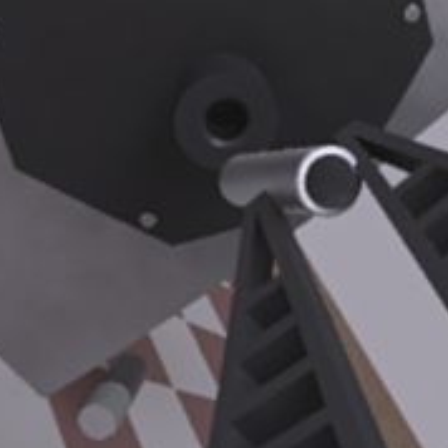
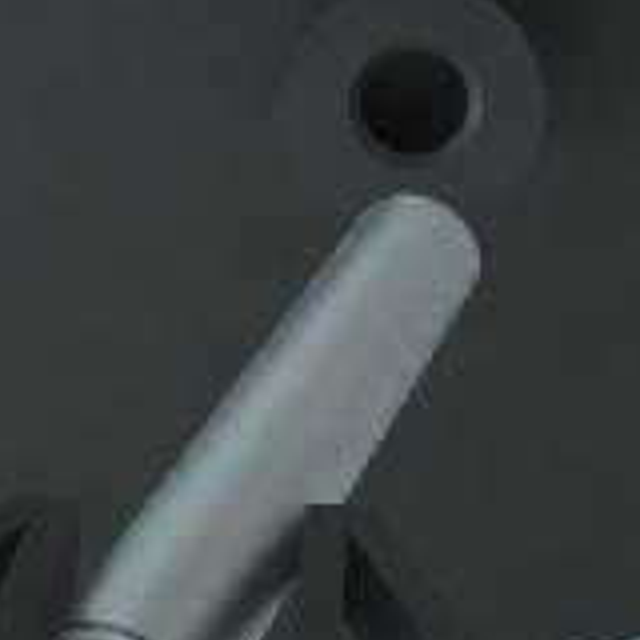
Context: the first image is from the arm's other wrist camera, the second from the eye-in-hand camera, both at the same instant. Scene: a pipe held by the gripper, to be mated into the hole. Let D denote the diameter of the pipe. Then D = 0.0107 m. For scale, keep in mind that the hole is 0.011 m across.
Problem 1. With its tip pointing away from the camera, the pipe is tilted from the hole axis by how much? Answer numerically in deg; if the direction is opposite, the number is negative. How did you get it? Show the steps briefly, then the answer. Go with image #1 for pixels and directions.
Tip at (244, 180)
50 mm back along its center line: (330, 181)
If it were straight, that would be at (275, 306)
The difference has a component of 93.3 px nearer to the camera
At about 5.83 px/mm, that's 93.3 / 5.83 = 16.0 mm
Its back end leans asin(16.0 / 50) = 19° that way, so its tip points further from the camera
Final answer: 19

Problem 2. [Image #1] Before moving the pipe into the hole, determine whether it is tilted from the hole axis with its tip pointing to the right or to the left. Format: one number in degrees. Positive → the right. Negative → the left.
-14

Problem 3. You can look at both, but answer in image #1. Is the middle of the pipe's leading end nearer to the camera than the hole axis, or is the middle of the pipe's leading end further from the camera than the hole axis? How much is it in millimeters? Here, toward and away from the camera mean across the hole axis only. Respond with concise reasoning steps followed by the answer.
Image #1: tip at (244, 180), hole at (226, 122)
Image #2: tip at (416, 253), hole at (414, 106)
Let g be the gap along the axis, d the offset away from image #1's camera, and s the offset to the right in image #1
s ≈ 0.9 mm
In image #1 it looks 12.6 mm out along the axis: 0.33 g + 0.95 d - 0.01 s = 12.6
In image #2 it looks 11.7 mm out along the axis: 0.31 g - 0.79 d - 0.52 s = 11.7
Solving: g = 38.8 mm, d = -0.2 mm
Final answer: 0.2 mm nearer

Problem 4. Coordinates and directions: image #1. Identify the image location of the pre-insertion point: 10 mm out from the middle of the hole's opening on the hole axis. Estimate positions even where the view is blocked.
(229, 135)

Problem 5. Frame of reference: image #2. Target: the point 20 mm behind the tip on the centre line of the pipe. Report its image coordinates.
(318, 398)

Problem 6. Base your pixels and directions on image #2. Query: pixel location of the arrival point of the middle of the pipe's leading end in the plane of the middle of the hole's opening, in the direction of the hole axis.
(406, 103)

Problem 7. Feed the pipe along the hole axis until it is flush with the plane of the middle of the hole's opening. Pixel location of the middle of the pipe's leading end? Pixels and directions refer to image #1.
(229, 121)

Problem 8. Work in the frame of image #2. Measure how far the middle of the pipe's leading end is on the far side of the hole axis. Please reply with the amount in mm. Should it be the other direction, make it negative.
-0.4
